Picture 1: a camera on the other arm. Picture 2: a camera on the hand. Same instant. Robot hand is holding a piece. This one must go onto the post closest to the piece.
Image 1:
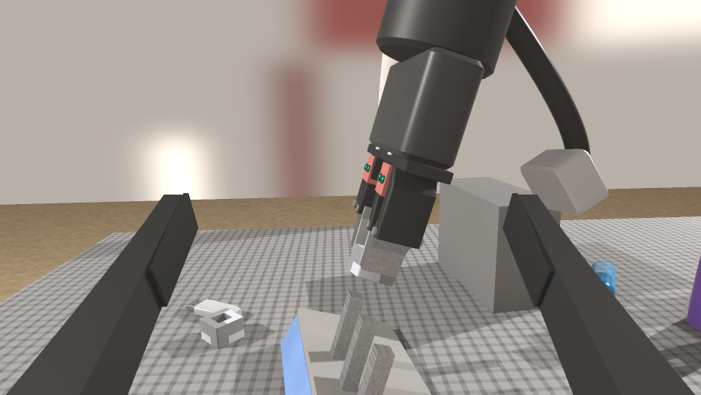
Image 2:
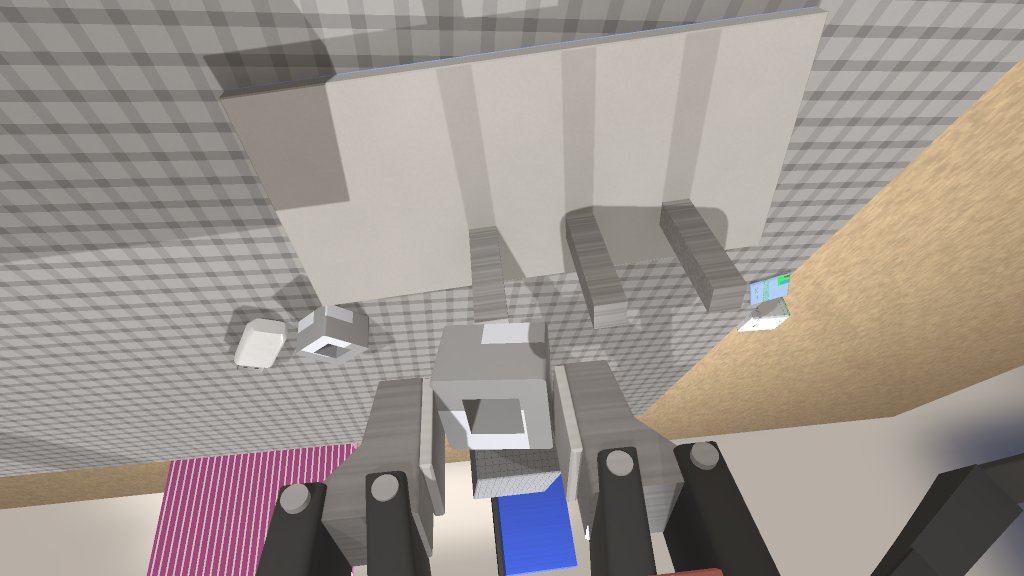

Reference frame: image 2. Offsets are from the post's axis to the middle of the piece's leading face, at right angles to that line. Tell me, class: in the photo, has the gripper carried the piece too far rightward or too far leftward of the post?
It has carried it too far rightward.

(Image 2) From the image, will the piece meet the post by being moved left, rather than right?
Yes

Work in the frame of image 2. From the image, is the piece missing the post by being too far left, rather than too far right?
No

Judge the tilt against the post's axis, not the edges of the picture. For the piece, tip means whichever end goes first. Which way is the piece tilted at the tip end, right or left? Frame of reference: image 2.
Right

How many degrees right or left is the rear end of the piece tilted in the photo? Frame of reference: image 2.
10° left.

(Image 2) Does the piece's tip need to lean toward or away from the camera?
It needs to lean toward the camera.

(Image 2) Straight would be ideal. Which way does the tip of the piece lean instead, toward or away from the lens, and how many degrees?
Away from the lens, 4°

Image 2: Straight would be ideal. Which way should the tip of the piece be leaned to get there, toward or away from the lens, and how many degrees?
Toward the lens, 4°

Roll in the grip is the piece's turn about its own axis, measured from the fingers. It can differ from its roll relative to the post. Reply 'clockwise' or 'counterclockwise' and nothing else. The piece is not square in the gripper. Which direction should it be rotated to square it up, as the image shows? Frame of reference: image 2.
clockwise

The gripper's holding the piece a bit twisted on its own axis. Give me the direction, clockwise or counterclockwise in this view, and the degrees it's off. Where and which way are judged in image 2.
Counterclockwise, 5°

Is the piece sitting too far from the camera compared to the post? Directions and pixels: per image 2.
No

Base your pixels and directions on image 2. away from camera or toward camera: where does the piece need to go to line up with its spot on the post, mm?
away from camera, 4 mm
